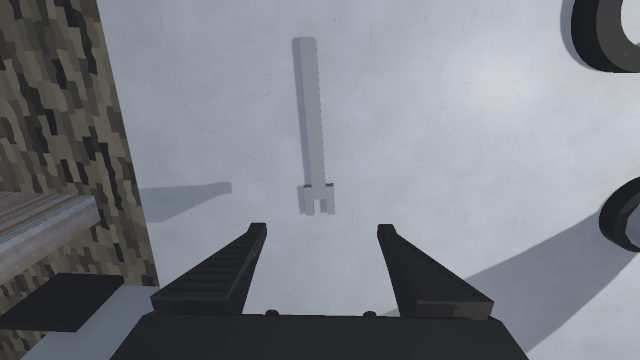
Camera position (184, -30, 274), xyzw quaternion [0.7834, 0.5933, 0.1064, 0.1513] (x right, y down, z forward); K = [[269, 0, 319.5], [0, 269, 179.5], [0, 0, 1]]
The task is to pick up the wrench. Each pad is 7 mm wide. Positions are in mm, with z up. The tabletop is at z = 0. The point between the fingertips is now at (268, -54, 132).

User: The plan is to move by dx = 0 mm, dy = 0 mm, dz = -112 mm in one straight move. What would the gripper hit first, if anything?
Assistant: Nothing

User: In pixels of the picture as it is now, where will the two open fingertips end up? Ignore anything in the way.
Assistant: (289, 168) and (356, 169)

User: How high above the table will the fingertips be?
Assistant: 20 mm

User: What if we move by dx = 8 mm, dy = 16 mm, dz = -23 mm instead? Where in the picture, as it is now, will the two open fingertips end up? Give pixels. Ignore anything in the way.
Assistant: (299, 215) and (396, 216)

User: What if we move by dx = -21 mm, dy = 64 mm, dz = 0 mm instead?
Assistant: (362, 170) and (483, 171)

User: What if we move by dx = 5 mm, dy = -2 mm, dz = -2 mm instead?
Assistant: (267, 234) and (375, 235)

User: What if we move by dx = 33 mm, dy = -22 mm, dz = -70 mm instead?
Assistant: (271, 224) and (345, 225)
